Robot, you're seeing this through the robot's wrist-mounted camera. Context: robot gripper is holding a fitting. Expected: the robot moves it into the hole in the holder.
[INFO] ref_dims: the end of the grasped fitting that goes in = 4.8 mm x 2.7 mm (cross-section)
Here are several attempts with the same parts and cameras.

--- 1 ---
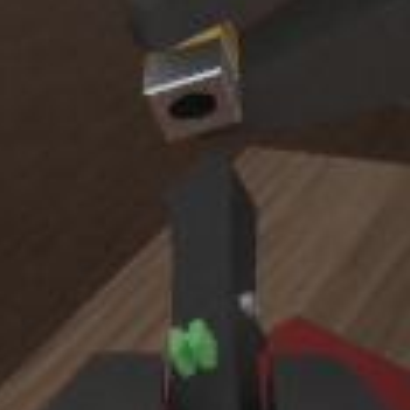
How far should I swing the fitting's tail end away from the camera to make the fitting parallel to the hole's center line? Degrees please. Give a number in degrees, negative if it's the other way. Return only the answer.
0.0
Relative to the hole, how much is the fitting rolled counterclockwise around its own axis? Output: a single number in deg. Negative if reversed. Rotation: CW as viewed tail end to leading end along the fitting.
7.7
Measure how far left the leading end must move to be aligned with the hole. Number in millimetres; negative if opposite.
2.1
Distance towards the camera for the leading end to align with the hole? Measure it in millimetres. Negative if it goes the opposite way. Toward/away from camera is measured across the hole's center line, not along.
2.9
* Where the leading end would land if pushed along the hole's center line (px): [211, 129]

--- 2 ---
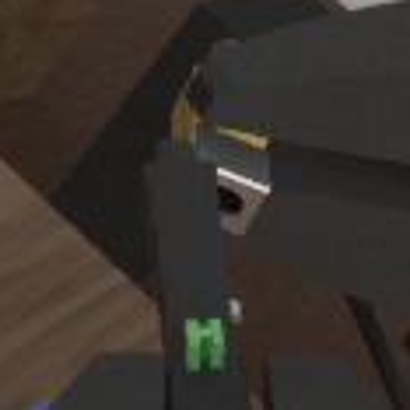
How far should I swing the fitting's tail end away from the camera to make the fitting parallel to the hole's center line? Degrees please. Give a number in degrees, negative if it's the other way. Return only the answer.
-2.5
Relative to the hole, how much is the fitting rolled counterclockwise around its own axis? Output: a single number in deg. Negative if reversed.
24.2
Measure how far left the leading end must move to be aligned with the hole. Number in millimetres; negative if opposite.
-5.1
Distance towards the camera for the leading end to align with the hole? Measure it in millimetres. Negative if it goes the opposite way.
-7.0
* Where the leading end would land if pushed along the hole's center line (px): [173, 147]

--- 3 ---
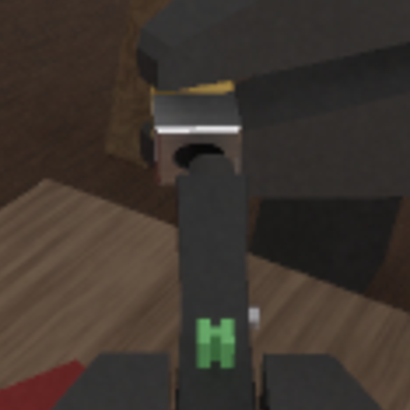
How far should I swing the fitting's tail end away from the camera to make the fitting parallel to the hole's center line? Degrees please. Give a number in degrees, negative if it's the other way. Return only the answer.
-0.9
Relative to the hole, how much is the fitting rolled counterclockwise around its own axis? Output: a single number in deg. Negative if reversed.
-0.3
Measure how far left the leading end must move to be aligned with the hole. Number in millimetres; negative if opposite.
1.3
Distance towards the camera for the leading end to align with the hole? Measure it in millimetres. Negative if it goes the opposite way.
0.2
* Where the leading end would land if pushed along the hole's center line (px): [210, 157]

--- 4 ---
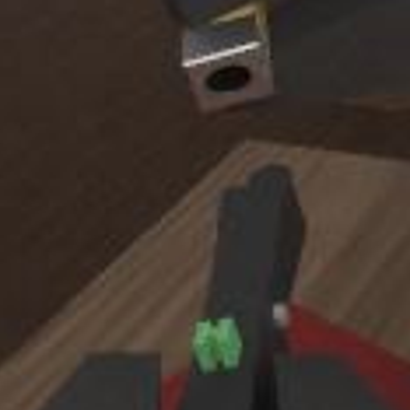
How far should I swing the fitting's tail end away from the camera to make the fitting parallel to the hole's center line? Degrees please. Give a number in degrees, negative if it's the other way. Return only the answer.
2.6
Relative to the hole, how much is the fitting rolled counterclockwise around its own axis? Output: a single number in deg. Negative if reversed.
1.0
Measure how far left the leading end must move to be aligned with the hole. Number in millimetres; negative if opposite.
4.1
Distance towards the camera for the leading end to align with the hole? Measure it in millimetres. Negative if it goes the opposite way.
4.3
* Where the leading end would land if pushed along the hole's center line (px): [264, 109]

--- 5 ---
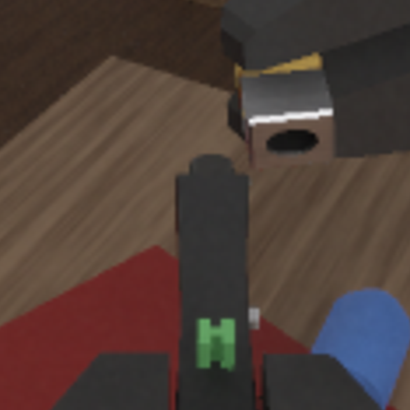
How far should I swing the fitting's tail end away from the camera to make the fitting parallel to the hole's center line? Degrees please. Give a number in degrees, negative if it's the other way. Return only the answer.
7.4
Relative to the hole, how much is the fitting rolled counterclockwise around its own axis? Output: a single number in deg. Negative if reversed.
-5.8
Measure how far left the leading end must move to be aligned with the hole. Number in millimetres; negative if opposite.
-9.0
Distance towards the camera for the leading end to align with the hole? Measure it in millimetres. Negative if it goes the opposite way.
0.3
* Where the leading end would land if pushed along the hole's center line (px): [210, 158]

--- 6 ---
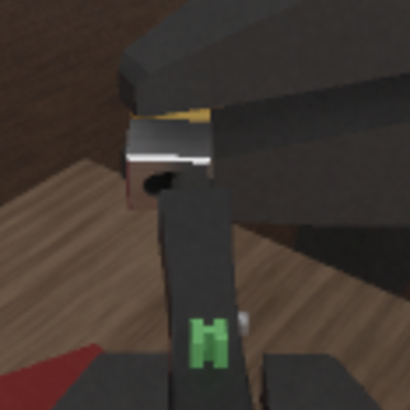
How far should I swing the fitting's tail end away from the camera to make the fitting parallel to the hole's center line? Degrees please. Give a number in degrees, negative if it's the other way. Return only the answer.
4.0
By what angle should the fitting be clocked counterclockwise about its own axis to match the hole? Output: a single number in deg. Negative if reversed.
0.0
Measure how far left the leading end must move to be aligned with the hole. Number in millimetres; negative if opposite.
2.5
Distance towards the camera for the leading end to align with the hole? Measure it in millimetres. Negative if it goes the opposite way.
-0.7
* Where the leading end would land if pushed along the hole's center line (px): [192, 181]

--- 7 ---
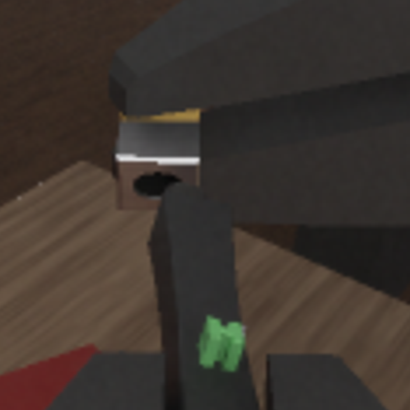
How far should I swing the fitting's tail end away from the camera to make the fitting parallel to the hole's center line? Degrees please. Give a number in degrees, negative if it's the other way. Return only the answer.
6.0
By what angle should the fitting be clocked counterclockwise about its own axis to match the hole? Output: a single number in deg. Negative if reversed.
15.0
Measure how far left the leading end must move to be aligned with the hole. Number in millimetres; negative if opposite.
3.1
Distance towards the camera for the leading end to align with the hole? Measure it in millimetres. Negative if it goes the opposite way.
-0.6
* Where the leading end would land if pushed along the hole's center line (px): [186, 183]

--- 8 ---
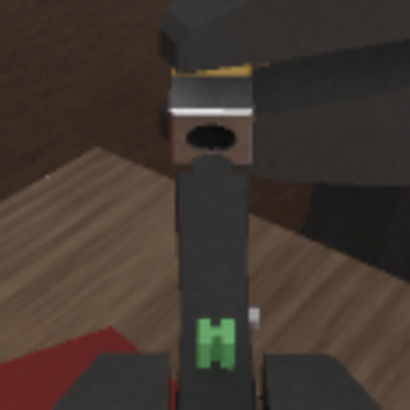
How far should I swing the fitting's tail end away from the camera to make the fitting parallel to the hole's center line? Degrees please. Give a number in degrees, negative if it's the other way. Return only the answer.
0.0
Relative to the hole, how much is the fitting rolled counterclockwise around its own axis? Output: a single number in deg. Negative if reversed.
0.0
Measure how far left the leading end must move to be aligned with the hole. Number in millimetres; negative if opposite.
0.0
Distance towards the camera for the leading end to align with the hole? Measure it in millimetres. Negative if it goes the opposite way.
0.0
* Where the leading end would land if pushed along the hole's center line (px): [211, 139]
